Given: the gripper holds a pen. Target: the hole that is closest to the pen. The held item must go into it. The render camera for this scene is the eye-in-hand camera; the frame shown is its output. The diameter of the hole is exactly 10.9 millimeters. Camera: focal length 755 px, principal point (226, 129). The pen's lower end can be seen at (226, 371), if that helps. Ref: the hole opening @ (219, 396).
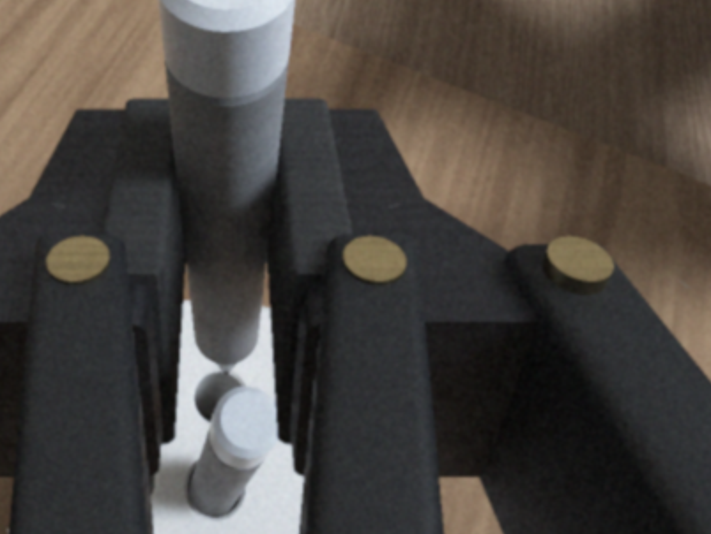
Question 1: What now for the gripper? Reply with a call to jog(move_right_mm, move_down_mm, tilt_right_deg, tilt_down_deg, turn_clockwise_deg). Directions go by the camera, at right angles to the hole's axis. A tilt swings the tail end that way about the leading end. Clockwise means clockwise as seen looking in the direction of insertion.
jog(2.0, -4.9, 6, 0, 0)
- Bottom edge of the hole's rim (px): (219, 423)
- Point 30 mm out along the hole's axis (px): (235, 351)
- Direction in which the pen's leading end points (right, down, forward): [0.00, 0.56, 0.83]
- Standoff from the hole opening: 34.3 mm
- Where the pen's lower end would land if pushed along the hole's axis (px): (210, 420)
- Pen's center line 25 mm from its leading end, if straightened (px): (243, 319)
